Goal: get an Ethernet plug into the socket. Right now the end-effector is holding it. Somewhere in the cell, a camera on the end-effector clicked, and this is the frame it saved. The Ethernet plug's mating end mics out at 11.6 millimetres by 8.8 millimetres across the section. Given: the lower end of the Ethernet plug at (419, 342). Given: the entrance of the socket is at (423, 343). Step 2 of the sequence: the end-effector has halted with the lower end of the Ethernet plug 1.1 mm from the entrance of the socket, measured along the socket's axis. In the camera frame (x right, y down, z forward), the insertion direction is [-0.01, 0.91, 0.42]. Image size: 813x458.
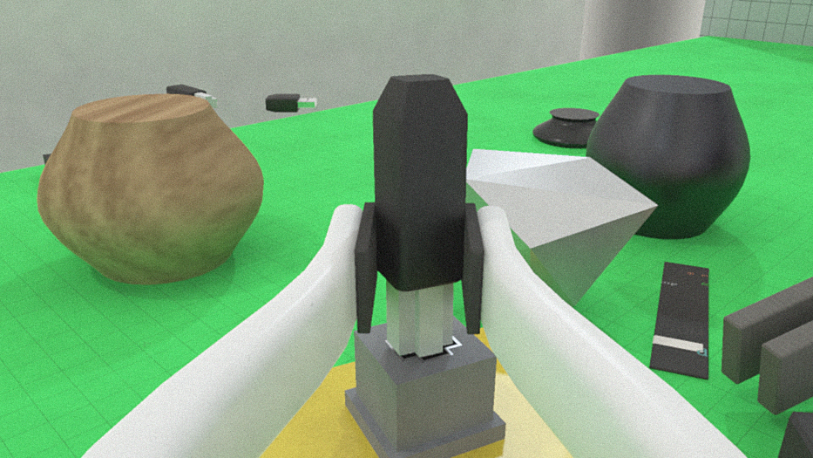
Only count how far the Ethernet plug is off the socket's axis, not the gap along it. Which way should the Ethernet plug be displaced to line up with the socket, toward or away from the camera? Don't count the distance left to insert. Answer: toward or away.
away

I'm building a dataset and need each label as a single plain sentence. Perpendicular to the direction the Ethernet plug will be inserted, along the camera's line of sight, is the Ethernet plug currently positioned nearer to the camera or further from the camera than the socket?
It is positioned nearer to the camera.

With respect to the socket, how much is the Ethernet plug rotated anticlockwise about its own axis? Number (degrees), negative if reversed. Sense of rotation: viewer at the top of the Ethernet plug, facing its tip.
-3

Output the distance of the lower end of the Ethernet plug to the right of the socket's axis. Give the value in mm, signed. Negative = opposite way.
-0.7

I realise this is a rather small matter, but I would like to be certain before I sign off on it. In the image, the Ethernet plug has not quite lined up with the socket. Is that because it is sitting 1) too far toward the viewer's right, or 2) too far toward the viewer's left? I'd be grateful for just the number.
2

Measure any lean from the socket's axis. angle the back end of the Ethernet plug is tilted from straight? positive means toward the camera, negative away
-3°

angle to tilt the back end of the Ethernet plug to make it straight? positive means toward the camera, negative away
+3°
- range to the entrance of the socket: 14.2 cm
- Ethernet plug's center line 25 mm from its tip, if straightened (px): (420, 229)
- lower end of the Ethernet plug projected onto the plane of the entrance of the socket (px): (419, 347)
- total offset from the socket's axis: 1.8 mm
